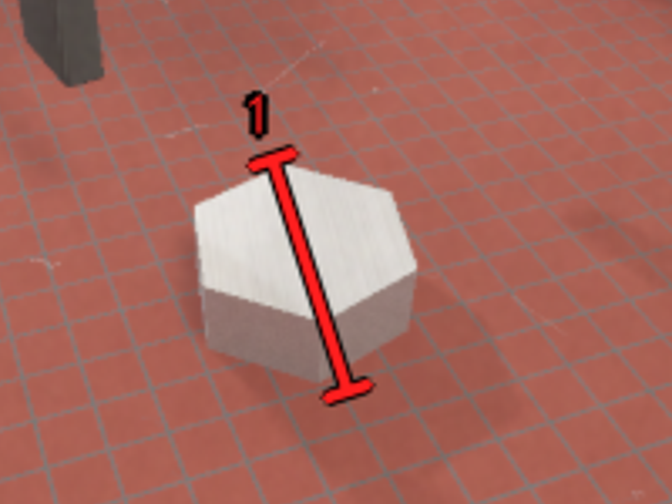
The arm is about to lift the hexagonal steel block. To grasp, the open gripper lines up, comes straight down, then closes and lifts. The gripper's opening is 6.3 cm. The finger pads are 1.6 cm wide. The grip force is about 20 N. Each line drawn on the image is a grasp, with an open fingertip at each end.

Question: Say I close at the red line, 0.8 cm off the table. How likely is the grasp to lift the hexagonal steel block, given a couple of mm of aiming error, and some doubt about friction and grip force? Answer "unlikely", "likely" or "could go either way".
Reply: likely
